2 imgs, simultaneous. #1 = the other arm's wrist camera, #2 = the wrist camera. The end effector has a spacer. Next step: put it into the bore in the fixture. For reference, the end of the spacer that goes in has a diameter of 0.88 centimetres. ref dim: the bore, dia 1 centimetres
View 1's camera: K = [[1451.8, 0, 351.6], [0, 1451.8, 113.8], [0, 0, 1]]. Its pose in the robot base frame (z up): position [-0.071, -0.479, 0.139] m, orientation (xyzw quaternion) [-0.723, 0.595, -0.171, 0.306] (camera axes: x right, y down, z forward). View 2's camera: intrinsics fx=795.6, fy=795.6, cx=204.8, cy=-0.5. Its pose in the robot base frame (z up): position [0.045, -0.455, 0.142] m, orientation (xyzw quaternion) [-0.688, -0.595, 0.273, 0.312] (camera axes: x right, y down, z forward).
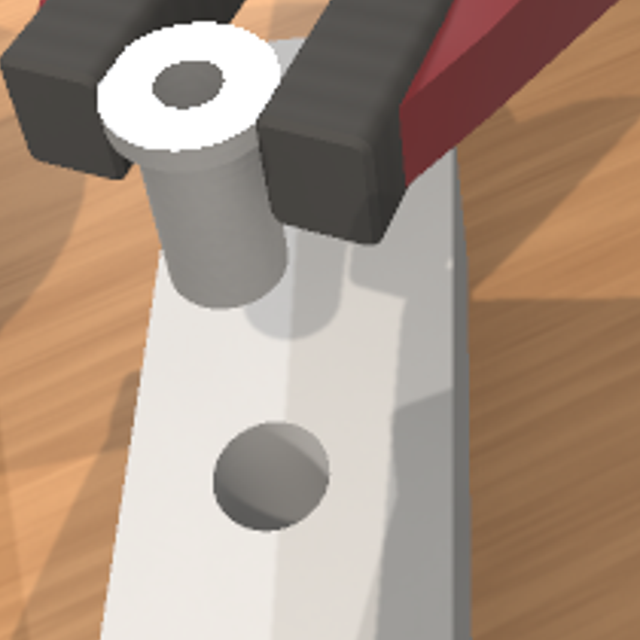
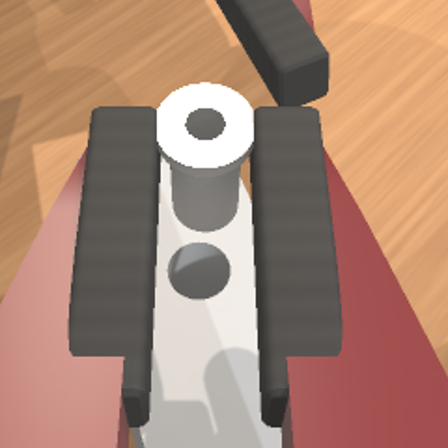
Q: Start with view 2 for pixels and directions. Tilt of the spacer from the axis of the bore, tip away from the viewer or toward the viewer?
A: Away

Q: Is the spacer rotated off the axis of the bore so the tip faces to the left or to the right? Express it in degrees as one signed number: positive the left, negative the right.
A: 0

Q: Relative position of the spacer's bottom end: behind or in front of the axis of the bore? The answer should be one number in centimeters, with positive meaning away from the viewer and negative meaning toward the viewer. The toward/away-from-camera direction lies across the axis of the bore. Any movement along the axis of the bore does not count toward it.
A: -0.45

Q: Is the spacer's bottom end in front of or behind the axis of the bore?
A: In front

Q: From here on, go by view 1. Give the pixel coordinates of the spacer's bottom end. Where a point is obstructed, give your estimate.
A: [228, 261]

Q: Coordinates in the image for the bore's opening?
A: [271, 475]

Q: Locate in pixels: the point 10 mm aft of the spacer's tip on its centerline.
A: [207, 167]

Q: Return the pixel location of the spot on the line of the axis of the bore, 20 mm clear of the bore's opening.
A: [228, 350]

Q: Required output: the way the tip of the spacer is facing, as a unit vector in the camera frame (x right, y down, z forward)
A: [0.09, 0.71, 0.70]

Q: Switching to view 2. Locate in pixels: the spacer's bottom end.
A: [205, 201]

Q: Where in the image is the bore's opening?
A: [199, 270]

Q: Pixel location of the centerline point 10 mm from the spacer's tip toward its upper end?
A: [205, 160]

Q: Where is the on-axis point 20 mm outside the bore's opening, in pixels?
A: [197, 194]

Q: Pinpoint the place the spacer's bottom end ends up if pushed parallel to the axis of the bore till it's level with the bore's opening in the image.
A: [205, 296]

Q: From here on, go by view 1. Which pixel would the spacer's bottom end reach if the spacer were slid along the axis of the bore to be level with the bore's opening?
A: [280, 425]

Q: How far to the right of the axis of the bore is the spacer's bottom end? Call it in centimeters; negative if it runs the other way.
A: 0.21
